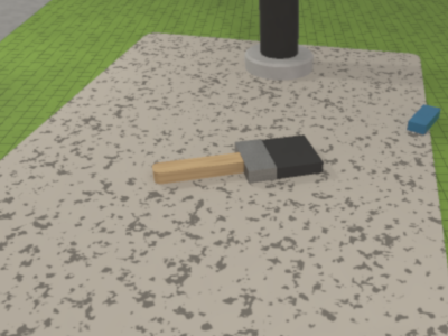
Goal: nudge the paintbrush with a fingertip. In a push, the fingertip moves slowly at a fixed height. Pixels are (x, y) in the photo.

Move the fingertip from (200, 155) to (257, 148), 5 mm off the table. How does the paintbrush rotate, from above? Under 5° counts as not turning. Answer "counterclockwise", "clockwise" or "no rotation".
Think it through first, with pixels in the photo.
In the photo, it goes mostly right.
The center of mass is at (252, 160).
The push's line passes above the center of mass.
Pushing right, above the center of mass, turns it clockwise.
Answer: clockwise
